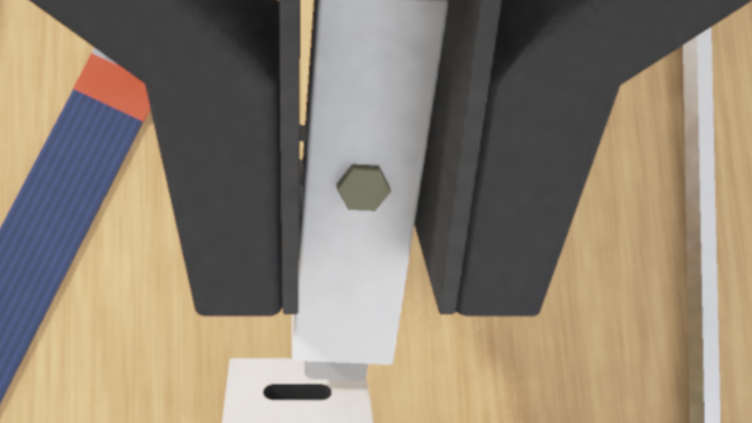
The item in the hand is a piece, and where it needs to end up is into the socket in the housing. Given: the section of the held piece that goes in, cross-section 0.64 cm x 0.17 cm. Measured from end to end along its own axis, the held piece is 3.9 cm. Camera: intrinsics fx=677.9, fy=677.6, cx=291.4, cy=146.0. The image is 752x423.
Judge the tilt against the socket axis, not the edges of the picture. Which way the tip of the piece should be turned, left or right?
It should be turned to the right.
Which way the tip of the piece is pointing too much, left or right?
It points too much to the left.
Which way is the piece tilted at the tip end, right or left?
Left
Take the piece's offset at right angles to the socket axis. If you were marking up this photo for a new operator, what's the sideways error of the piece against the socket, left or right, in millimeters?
Right, 3.8 mm
